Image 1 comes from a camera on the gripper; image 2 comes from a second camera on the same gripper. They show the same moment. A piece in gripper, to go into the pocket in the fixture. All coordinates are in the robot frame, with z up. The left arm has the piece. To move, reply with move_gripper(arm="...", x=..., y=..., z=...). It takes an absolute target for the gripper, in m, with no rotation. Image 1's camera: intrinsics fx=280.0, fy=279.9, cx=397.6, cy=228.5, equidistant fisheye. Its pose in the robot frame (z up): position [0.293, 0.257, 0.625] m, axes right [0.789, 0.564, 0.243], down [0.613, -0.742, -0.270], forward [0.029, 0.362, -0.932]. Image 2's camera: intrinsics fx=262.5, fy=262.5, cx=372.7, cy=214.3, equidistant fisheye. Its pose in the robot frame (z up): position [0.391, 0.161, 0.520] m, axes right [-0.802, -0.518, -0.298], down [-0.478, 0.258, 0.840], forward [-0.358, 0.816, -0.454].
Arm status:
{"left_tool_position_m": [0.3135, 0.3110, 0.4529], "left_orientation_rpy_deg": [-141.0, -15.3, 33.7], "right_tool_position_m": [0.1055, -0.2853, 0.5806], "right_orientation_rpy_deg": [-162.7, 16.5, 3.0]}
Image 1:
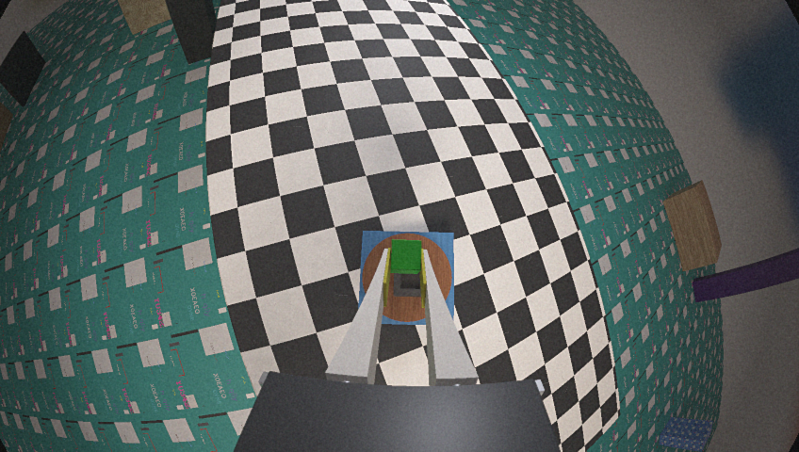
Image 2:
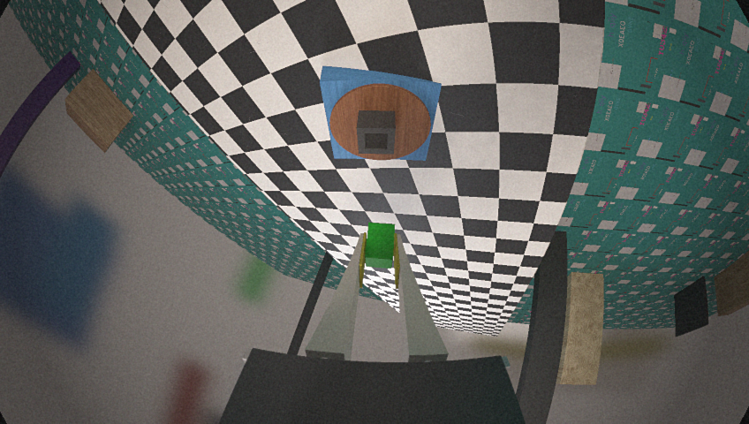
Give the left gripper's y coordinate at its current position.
0.3110
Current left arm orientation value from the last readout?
[-141.0, -15.3, 33.7]
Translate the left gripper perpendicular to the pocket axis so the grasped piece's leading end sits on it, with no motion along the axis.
move_gripper(arm="left", x=0.3205, y=0.3114, z=0.4546)
